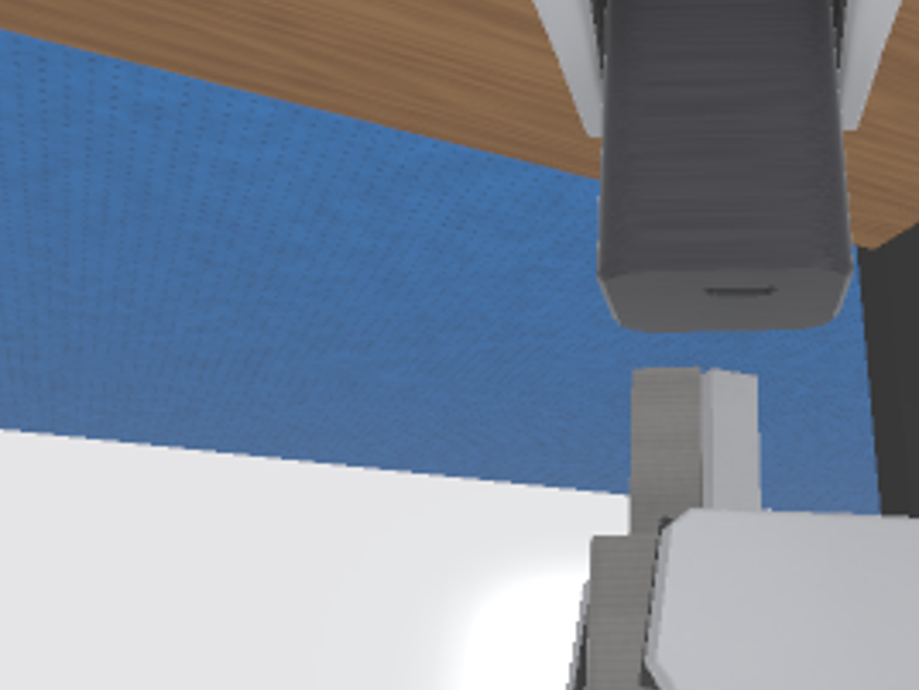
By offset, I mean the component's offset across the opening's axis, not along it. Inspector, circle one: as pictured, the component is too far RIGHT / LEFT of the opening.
Left
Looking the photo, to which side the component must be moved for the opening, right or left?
Right
